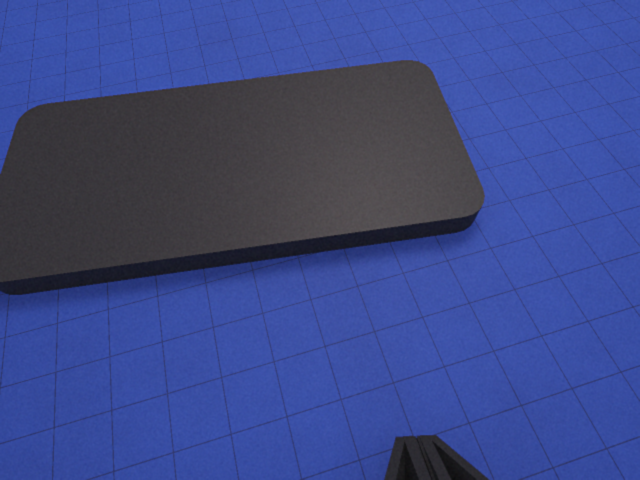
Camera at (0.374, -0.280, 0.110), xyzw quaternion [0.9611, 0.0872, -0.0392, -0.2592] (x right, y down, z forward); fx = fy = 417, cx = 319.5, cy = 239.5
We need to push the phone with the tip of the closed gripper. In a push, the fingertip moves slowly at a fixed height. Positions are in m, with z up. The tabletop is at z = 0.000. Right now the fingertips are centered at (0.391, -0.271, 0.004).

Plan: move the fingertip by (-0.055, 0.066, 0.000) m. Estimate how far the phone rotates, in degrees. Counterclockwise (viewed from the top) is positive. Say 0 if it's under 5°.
0

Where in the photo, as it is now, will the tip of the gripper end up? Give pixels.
(257, 191)
